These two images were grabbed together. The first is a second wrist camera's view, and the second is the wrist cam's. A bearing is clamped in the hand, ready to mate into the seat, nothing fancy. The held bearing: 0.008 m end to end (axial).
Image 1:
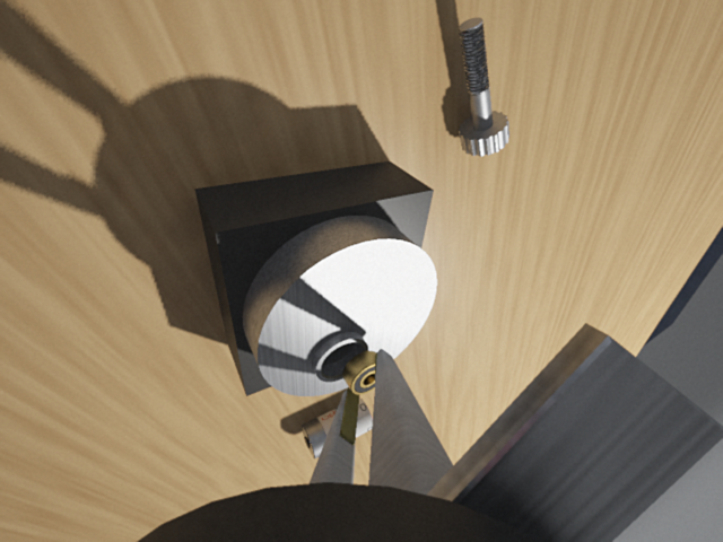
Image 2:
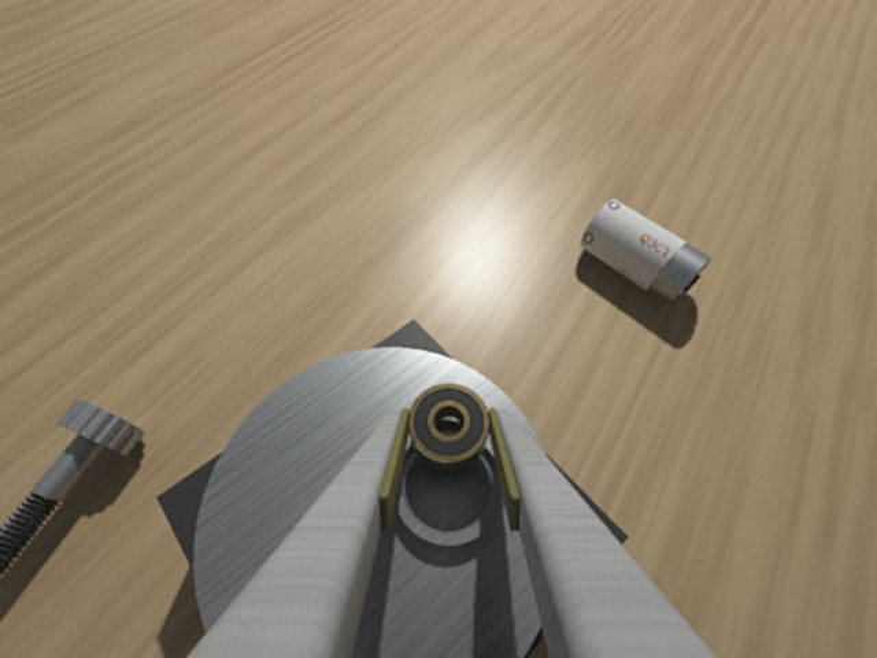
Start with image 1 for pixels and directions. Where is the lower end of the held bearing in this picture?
(360, 366)
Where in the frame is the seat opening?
(343, 360)
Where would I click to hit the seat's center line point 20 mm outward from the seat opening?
(366, 397)
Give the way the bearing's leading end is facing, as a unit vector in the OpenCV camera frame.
[-0.50, -0.53, 0.69]
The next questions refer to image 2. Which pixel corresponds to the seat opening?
(448, 484)
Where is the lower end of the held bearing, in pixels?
(448, 431)
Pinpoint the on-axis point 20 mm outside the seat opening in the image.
(451, 460)
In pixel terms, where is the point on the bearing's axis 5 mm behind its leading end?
(448, 424)
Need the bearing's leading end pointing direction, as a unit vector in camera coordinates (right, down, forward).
[0.02, 0.52, 0.86]
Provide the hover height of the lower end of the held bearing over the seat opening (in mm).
1 mm
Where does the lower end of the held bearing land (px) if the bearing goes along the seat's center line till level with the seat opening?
(448, 432)
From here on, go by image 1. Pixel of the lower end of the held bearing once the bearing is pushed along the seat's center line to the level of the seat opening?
(360, 365)
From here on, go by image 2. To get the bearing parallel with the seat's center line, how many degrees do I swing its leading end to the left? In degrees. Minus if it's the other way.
+2
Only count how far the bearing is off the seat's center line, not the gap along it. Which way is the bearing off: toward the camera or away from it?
Away from the camera, 12 mm.
